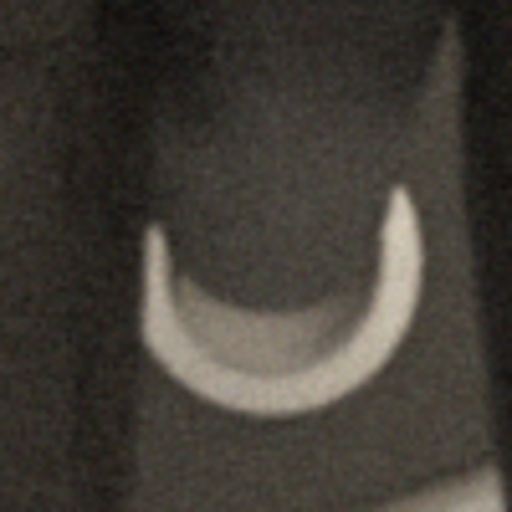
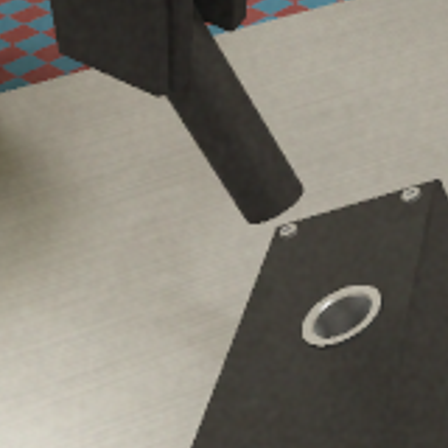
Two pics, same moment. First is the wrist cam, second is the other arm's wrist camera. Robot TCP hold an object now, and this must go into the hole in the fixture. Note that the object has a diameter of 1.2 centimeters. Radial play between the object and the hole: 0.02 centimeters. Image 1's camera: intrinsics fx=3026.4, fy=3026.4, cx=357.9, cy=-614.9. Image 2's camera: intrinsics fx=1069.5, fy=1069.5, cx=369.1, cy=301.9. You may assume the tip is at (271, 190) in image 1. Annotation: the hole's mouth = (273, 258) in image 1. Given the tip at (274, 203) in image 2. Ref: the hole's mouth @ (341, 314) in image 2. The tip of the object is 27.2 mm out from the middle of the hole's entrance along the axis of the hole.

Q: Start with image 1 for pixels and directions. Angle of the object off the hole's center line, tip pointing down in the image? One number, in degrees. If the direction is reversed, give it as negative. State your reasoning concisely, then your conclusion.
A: Tip at (271, 190)
30 mm back along its center line: (289, 42)
If it were straight, that would be at (269, 86)
The difference has a component of 45.3 px up in the image
At about 24.86 px/mm, that's 45.3 / 24.86 = 1.8 mm
Its back end leans asin(1.8 / 30) = 3° that way, so its tip points down in the image
Answer: +3

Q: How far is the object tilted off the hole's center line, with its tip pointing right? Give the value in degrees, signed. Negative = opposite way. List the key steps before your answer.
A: Tip at (271, 190)
30 mm back along its center line: (289, 42)
If it were straight, that would be at (269, 86)
The difference has a component of 20.3 px right
At about 24.64 px/mm, that's 20.3 / 24.64 = 0.8 mm
Its back end leans asin(0.8 / 30) = 2° that way, so its tip points left
Answer: -2
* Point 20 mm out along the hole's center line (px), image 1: (272, 212)
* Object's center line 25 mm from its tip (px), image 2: (200, 84)
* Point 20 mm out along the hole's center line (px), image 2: (293, 234)
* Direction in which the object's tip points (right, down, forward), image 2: [0.45, 0.75, 0.48]
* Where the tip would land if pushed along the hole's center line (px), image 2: (340, 314)
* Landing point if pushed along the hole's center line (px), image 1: (273, 256)
